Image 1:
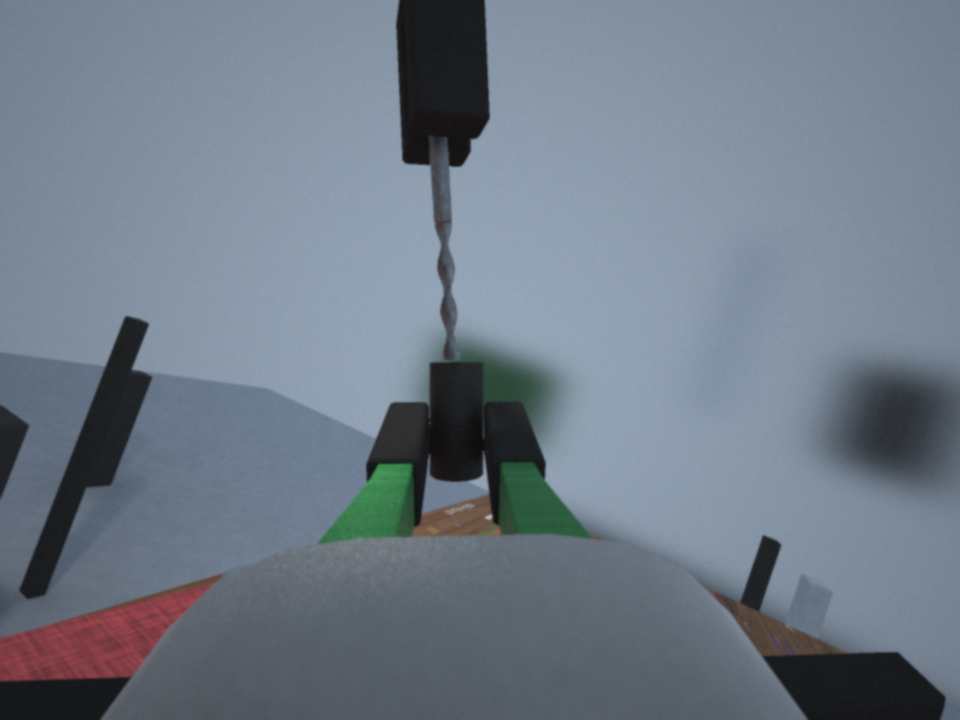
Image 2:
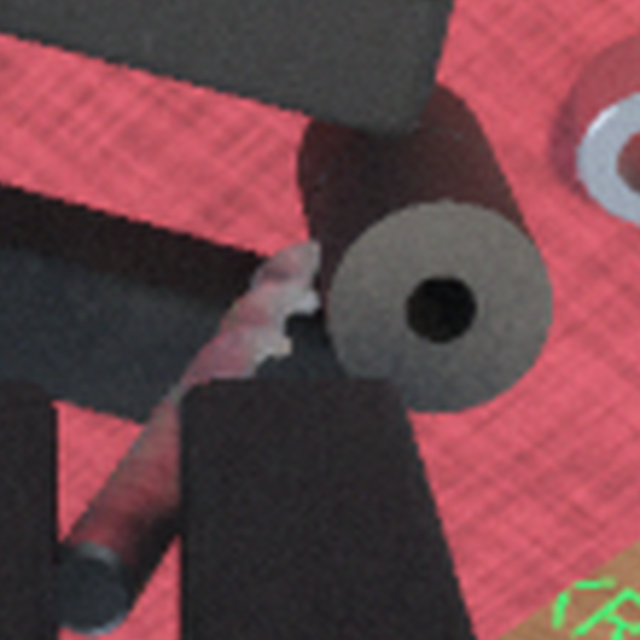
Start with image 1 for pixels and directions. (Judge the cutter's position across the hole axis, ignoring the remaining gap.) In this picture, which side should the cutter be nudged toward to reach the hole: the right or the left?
It should be nudged toward the right.

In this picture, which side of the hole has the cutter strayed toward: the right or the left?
It has strayed toward the left.

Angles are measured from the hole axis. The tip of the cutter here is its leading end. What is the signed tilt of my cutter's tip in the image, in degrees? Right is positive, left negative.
3°

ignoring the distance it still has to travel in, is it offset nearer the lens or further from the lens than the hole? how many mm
nearer the lens, 8.9 mm

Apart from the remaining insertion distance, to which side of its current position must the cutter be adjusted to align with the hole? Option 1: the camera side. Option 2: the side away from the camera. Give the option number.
2

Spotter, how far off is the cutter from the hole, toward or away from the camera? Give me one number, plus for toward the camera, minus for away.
+8.9 mm

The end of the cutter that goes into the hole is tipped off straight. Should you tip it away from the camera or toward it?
toward

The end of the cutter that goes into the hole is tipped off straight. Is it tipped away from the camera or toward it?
away

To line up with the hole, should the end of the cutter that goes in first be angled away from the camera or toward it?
toward
